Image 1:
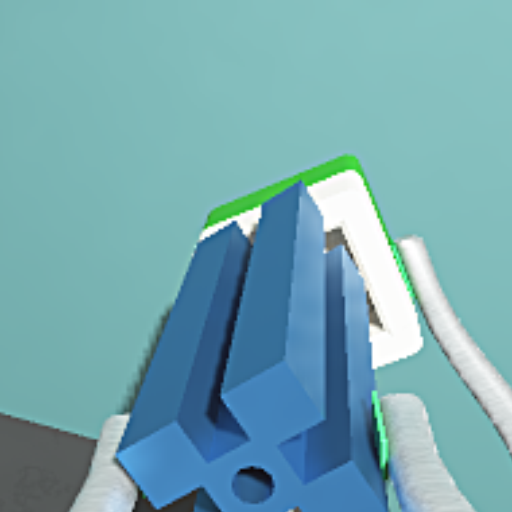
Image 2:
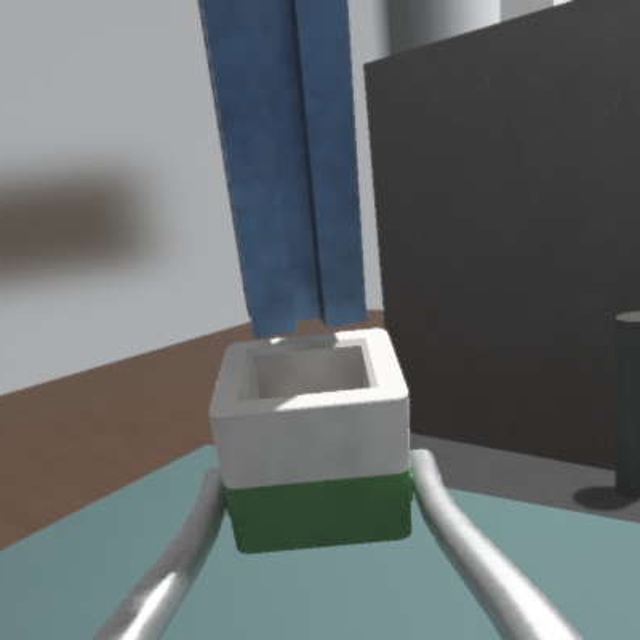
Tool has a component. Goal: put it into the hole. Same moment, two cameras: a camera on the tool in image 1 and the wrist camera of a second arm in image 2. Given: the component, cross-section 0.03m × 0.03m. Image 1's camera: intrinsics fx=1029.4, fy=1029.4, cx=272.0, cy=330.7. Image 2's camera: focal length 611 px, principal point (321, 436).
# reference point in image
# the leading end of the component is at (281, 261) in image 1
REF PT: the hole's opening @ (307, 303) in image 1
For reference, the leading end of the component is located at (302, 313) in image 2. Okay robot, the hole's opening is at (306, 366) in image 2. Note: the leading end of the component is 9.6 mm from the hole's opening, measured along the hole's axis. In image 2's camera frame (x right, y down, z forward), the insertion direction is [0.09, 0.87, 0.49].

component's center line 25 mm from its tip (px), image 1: (277, 295)
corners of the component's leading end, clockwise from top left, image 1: (198, 242), (301, 179), (364, 280), (263, 337)
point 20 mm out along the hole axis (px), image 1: (306, 332)
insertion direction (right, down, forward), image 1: [0.05, -0.37, 0.93]
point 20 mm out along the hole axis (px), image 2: (298, 293)
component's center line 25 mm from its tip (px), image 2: (292, 221)
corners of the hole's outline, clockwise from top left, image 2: (252, 350), (360, 339), (371, 385), (243, 397)
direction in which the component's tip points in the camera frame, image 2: [0.09, 0.87, 0.49]
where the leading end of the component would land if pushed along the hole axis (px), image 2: (306, 344)
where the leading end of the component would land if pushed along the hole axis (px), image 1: (283, 249)

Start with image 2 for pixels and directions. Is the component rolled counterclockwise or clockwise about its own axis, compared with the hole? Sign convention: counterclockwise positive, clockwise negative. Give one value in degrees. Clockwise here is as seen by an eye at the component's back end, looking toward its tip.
9

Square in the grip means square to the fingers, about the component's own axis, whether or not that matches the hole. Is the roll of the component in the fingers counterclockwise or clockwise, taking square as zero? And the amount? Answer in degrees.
28° counterclockwise

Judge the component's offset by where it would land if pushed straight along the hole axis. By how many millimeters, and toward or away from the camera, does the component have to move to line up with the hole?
16.0 mm toward the camera.

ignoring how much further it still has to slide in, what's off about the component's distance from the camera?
it's too far

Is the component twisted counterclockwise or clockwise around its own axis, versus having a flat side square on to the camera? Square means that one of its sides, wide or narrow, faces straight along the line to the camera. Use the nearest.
counterclockwise

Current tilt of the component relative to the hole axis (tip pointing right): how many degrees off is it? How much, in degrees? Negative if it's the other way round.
0
